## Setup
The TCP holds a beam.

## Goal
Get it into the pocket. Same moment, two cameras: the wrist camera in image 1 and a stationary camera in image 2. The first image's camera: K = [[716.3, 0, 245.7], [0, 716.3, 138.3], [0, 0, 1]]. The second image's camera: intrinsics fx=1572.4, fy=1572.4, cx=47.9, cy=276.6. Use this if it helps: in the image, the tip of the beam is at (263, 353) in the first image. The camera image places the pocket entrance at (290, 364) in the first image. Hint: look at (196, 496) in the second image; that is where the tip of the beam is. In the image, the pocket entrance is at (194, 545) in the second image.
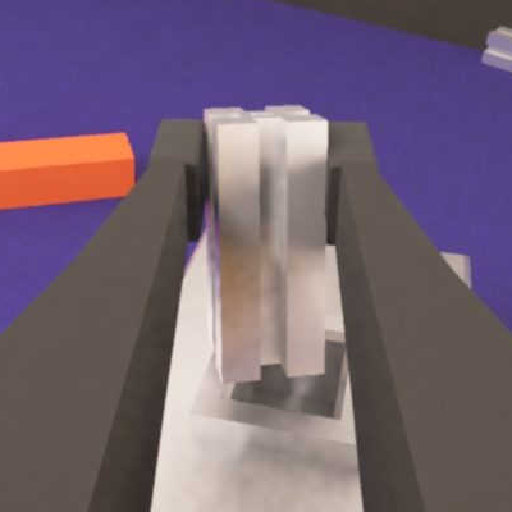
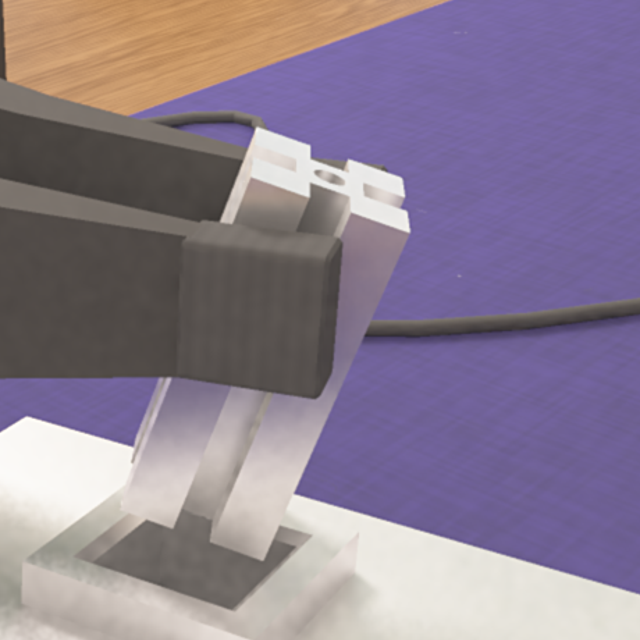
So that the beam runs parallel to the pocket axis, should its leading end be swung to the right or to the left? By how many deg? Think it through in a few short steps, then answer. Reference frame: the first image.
Leading end at (263, 353)
30 mm back along its center line: (262, 212)
If it were straight, that would be at (262, 232)
The difference has a component of 0.5 px to the left
At about 5.25 px/mm, that's 0.5 / 5.25 = 0.1 mm
Its back end leans asin(0.1 / 30) = 0° that way
Answer: 0 deg
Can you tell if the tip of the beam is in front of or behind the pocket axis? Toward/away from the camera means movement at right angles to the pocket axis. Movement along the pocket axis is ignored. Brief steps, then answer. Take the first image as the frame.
The first image: leading end at (263, 353), pocket at (290, 364)
The second image: leading end at (196, 496), pocket at (194, 545)
Let g be the gap along the axis, d the offset away from the first image's camera, and s the offset to the right in the first image
s ≈ -5.6 mm
In the first image it looks 1.9 mm out along the axis: 0.7 g + 0.71 d + 0.02 s = 1.9
In the second image it looks 6.7 mm out along the axis: 0.88 g - 0.12 d - 0.47 s = 6.7
Solving: g = 4.4 mm, d = -1.5 mm
Answer: in front
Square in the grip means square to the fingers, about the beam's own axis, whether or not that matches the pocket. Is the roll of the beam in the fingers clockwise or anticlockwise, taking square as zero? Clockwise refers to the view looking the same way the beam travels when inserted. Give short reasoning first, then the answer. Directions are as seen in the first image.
Across its leading end, its midline runs from (214, 358) to (310, 349)
Square in the fingers, that would run from (214, 353) to (312, 354)
So it's rolled about 12° anticlockwise
Answer: anticlockwise
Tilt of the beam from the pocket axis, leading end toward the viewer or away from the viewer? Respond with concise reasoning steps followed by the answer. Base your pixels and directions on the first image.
If it were straight, the beam would be seen about 45° from end-on
It's seen about 63° from end-on
Its back end leans 63 - 45 = 18° away from the viewer, so its leading end points toward the viewer
Answer: toward
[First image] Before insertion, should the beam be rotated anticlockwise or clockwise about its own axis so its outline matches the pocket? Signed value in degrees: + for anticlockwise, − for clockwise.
-24
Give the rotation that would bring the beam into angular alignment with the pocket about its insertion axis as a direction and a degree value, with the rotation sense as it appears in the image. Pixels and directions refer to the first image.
clockwise 24 deg
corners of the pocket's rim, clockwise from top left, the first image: (253, 323), (346, 337), (333, 412), (229, 393)
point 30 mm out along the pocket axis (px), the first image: (292, 247)
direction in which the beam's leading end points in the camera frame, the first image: [0.01, 0.98, 0.19]
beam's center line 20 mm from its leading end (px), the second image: (247, 375)
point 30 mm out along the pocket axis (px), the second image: (207, 339)
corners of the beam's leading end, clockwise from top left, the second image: (136, 437), (267, 484), (263, 561), (119, 509)
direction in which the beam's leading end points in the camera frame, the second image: [-0.30, 0.86, 0.41]
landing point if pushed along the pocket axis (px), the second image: (195, 525)
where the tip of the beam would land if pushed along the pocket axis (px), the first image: (263, 369)
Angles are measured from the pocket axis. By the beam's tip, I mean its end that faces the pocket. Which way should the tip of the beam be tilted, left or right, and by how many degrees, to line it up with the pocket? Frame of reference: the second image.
Right, 17 degrees
